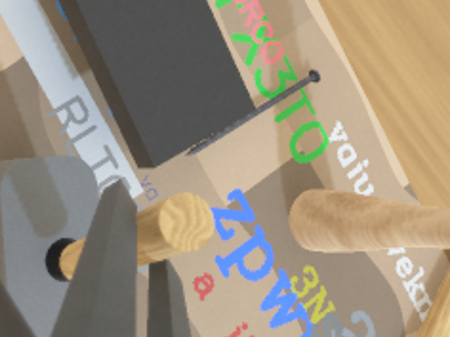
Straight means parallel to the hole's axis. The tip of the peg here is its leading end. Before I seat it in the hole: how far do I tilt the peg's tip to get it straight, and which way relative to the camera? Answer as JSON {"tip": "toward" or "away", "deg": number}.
{"tip": "toward", "deg": 9}
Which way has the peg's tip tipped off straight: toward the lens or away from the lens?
Away from the lens, by 9°.
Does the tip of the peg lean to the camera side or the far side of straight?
It leans to the far side, by 9°.
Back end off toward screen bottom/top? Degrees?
Toward screen top, 8°
